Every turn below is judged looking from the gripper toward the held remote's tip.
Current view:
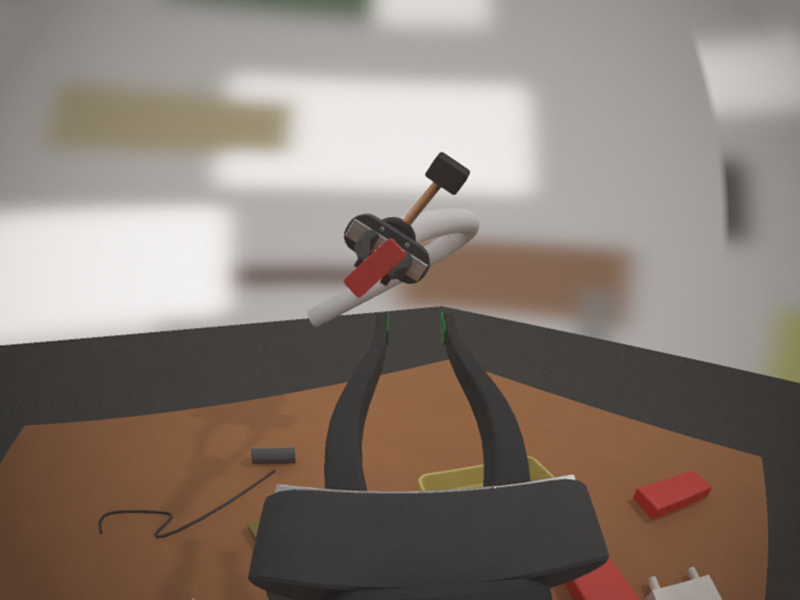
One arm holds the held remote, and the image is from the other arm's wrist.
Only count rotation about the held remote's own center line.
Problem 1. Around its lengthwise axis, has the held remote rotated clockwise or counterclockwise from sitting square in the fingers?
counterclockwise
